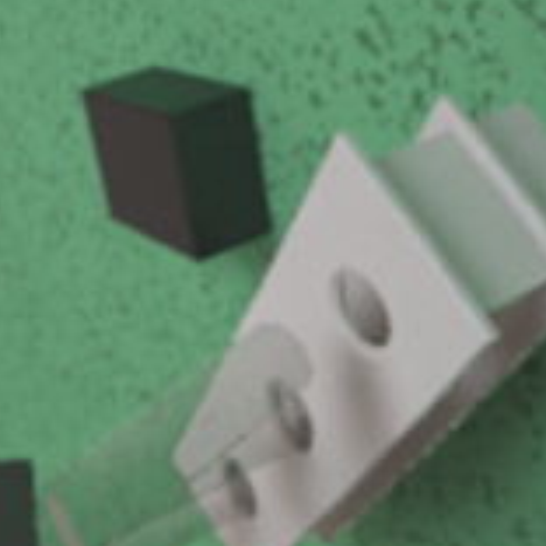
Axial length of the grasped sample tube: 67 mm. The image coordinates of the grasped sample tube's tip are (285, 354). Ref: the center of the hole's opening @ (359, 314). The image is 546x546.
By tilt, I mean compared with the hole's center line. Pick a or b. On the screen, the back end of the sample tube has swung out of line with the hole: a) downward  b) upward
a
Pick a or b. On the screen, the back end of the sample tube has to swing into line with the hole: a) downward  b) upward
b
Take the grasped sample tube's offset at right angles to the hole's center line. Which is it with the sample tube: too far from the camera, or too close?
Too far from the camera, 1.7 mm.
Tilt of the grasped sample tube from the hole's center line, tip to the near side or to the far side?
far side
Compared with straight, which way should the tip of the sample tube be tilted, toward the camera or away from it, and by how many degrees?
Toward the camera, 6°
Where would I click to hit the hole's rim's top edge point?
(341, 277)
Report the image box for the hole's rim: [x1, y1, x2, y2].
[333, 276, 386, 351]
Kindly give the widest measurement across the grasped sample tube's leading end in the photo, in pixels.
71
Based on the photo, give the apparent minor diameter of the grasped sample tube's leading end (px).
39
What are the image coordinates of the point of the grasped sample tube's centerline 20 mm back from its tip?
(164, 447)
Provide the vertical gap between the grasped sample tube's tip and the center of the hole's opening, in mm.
10.7
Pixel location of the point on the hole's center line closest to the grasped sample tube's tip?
(289, 347)
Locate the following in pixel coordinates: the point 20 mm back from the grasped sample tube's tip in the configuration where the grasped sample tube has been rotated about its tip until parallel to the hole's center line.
(141, 422)
